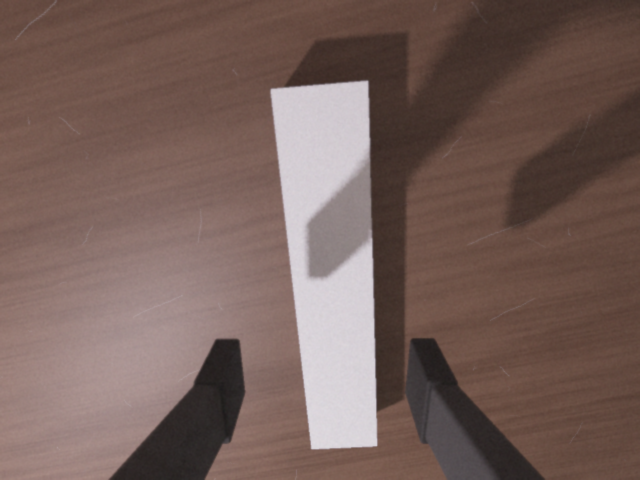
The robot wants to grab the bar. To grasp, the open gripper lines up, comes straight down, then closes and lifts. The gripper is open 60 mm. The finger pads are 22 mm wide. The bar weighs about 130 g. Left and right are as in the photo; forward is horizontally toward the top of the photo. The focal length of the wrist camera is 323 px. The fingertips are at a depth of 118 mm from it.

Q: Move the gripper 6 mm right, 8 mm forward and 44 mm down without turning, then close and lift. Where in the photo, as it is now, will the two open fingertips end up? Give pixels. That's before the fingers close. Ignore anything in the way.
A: (275, 290) and (398, 289)

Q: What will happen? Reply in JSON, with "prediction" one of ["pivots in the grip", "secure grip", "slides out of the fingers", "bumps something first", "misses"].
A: {"prediction": "secure grip"}
